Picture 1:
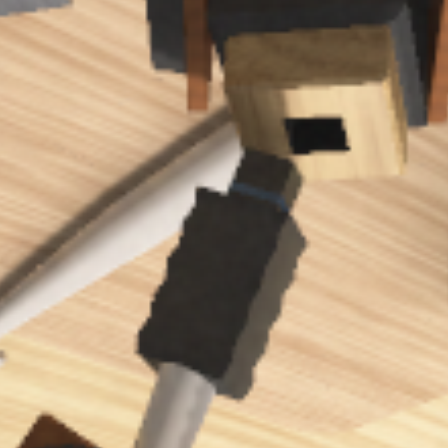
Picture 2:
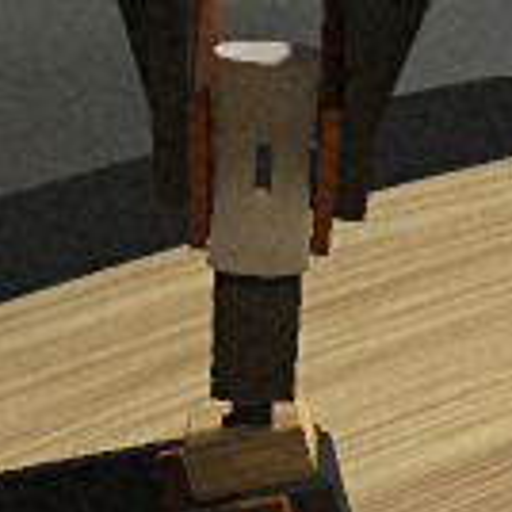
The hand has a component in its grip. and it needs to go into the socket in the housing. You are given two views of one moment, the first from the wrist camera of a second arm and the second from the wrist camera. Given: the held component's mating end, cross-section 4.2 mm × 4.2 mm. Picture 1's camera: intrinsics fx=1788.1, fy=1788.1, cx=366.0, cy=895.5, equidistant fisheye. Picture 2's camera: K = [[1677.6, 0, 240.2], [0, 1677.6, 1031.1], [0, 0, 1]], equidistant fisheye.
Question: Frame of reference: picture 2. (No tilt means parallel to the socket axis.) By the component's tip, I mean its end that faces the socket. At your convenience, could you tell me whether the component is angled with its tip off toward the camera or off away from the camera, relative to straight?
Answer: Away

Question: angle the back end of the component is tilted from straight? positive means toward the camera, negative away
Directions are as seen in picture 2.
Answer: +24°

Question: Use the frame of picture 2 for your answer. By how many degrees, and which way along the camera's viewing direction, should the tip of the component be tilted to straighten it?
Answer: 24° toward the camera

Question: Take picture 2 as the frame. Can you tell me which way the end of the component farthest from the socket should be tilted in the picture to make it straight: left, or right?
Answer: Left

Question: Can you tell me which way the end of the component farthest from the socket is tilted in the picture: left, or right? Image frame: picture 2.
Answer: Right

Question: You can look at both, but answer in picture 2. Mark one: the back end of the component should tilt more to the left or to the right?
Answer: left

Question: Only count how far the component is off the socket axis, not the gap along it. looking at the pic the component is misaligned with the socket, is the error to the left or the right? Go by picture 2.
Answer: to the right

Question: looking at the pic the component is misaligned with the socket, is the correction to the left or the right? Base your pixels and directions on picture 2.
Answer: to the left

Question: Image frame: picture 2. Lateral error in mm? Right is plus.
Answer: 1.0 mm

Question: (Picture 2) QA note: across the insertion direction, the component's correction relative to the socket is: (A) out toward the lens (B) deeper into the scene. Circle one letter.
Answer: B

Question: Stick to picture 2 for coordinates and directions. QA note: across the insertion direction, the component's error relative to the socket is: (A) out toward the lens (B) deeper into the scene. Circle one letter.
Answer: A
